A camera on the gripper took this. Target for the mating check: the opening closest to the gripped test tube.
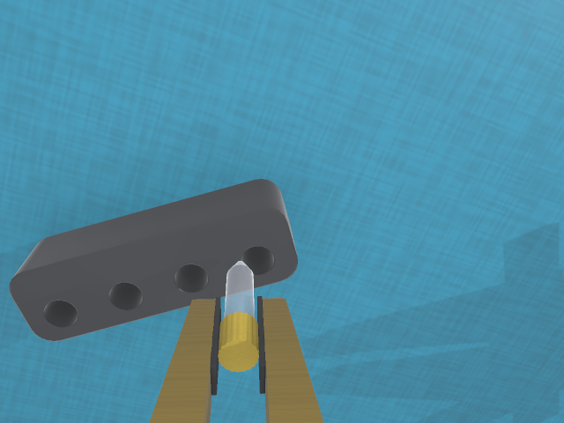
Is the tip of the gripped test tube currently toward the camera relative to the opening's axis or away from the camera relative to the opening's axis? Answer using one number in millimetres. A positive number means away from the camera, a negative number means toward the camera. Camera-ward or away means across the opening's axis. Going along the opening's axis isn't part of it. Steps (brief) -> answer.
Tip at (240, 263), opening at (257, 261)
Gap along the axis ≈ 8.3 mm
Pushed straight in, it lands at (240, 252)
Its miss has a component of 10.1 px toward the camera
Scale that way ≈ 2.32 px/mm
Offset = 10.1 / 2.32 = 4.4 mm
Answer: -4.4
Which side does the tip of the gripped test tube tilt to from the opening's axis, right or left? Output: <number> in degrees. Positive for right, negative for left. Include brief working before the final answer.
Tip at (240, 263)
30 mm back along its center line: (239, 315)
If it were straight, that would be at (241, 313)
The difference has a component of 2.1 px left
At about 3.29 px/mm, that's 2.1 / 3.29 = 0.6 mm
Its rear end leans asin(0.6 / 30) = 1° that way, so its tip points right
Answer: +1
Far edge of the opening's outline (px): (258, 275)
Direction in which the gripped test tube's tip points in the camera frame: [-0.06, -0.44, 0.89]
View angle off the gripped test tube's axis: 32°
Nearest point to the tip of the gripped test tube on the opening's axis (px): (258, 272)
